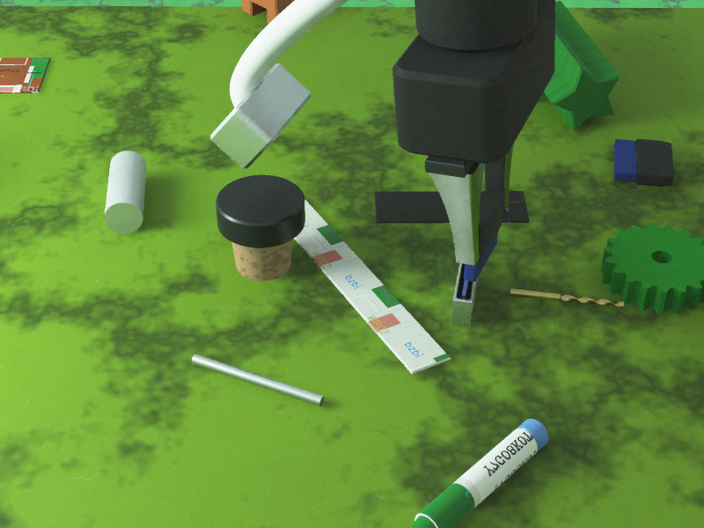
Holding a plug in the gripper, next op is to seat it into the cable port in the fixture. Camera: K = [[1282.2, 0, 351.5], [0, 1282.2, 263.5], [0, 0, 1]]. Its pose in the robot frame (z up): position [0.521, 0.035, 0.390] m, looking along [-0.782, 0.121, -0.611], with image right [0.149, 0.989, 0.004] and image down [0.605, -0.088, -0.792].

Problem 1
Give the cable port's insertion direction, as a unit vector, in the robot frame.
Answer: [0.00, 0.00, -1.00]
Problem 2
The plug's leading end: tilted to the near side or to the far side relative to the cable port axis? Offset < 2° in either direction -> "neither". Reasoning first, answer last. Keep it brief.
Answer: Leading end at (480, 260)
30 mm back along its center line: (486, 208)
If it were straight, that would be at (484, 208)
The difference has a component of 0.7 px to the far side
At about 1.25 px/mm, that's 0.7 / 1.25 = 0.6 mm
Its top leans asin(0.6 / 30) = 1° that way, so its leading end points to the near side
=> neither
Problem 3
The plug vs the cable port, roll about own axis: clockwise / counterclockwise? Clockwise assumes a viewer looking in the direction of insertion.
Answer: clockwise
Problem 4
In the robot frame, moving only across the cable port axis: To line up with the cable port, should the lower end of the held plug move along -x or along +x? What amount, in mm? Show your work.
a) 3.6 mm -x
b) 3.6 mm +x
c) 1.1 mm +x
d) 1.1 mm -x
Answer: Move right ≈ -5.9 mm, along [0.27, 0.96, 0.00]
Move to the far side ≈ -2.8 mm, along [-0.96, 0.27, 0.00]
x: -5.9 × 0.27 + -2.8 × -0.96 = 1.1 mm
=> c
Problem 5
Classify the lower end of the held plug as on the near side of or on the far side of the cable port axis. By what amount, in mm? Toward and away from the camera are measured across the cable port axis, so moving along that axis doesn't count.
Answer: 2.8 mm to the far side
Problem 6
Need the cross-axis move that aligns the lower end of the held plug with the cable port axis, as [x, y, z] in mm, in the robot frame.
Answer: [1.1, -6.4, 0.0]
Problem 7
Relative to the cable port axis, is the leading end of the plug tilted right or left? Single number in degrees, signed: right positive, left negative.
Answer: -1
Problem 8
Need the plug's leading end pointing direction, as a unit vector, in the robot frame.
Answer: [0.01, -0.02, -1.00]
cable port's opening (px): (466, 276)
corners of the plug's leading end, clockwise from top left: (486, 240), (497, 242), (474, 282), (463, 279)
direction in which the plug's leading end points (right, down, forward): [-0.02, 0.80, 0.60]
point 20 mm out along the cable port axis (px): (469, 242)
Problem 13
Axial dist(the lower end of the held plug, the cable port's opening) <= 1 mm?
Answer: no
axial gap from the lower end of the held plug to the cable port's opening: 7.4 mm
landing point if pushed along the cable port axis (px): (479, 273)
